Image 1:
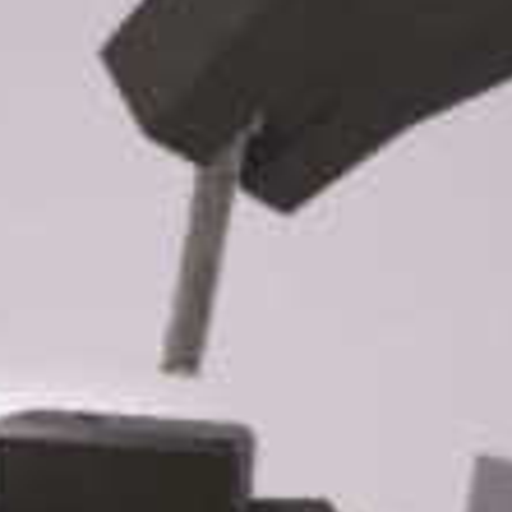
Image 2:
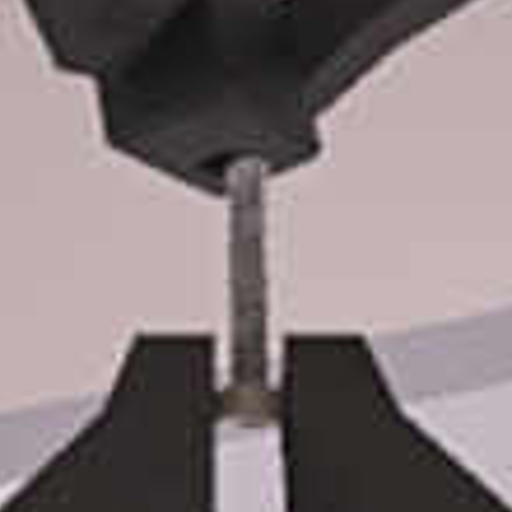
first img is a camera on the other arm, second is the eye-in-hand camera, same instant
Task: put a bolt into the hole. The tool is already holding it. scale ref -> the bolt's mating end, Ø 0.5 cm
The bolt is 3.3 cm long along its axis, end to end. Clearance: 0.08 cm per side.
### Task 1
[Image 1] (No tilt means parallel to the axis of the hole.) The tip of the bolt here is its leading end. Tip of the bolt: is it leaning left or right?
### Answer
Left.

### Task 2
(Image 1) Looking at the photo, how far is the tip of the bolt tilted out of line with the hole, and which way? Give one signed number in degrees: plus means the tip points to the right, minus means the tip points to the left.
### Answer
-8°

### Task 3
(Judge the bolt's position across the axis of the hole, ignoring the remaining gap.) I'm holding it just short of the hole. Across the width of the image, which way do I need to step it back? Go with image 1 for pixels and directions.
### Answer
To the left.

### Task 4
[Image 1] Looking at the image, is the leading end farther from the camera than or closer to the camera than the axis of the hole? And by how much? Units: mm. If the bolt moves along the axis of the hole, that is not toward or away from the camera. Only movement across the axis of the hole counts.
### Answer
closer, 9.8 mm

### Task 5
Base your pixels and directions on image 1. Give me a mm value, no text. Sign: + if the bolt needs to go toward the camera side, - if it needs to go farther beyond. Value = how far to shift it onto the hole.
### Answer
-9.8

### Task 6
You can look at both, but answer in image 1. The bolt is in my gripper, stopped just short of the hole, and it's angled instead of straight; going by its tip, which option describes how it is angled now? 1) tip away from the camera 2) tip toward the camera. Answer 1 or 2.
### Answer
2

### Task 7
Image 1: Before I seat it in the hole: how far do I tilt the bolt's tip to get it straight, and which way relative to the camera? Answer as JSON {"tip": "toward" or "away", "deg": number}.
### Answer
{"tip": "away", "deg": 9}
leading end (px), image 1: [179, 374]
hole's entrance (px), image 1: [102, 418]
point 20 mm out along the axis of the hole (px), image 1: [111, 248]
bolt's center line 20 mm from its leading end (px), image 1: [212, 198]
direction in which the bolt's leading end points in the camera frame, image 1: [-0.19, 0.98, 0.00]
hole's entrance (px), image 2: [223, 164]
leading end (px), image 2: [247, 165]
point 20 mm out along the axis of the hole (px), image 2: [254, 299]
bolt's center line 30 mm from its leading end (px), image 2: [249, 400]
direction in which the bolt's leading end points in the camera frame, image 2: [0.01, -0.95, 0.30]
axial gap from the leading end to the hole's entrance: 6.3 mm
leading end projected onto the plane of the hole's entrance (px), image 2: [237, 121]
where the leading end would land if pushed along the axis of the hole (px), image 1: [176, 432]
